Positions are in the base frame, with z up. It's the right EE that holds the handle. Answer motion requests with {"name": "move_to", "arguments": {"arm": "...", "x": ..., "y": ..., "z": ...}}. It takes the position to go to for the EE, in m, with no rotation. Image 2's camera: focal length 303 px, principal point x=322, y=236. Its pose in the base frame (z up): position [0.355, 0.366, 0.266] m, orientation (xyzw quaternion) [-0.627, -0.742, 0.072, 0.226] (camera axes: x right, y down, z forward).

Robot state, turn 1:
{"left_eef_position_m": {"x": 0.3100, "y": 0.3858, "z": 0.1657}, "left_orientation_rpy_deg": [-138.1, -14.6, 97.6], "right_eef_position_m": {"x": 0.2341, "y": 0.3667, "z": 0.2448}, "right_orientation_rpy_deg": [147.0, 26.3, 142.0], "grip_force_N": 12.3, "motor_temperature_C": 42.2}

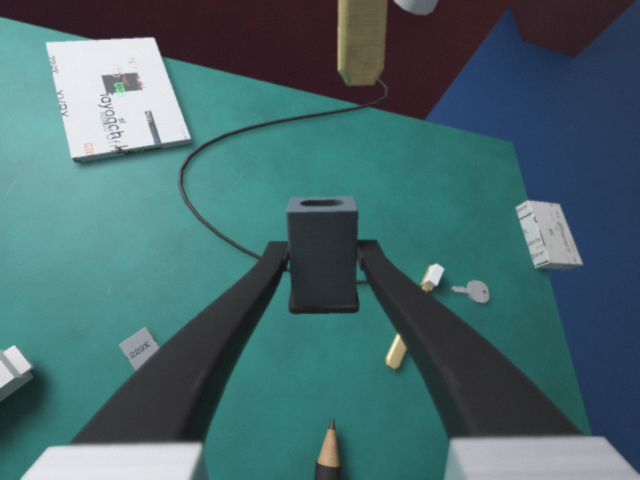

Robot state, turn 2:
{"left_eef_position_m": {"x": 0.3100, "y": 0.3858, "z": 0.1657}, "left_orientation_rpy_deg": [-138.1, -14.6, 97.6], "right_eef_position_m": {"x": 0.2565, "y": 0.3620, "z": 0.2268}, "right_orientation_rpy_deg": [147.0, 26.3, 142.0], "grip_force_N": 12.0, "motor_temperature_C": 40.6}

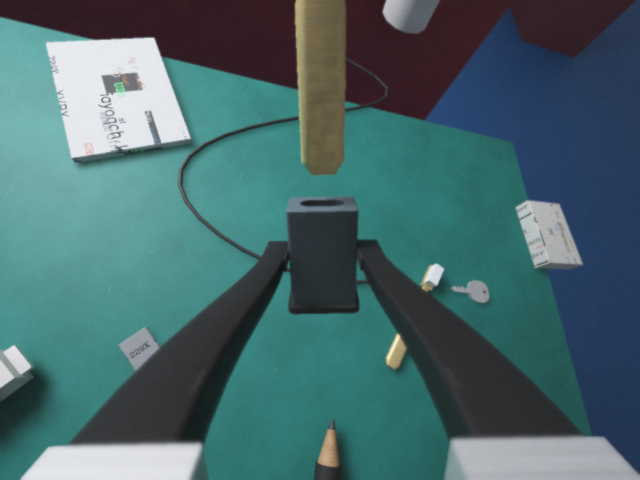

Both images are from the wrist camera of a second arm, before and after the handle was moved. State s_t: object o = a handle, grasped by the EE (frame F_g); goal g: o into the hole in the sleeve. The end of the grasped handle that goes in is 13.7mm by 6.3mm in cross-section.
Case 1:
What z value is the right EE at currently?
0.2268
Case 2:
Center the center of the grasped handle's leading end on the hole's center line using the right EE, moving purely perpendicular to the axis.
{"name": "move_to", "arguments": {"arm": "right", "x": 0.2565, "y": 0.3615, "z": 0.2266}}
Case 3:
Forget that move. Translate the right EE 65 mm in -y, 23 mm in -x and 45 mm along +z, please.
{"name": "move_to", "arguments": {"arm": "right", "x": 0.2335, "y": 0.2970, "z": 0.2718}}
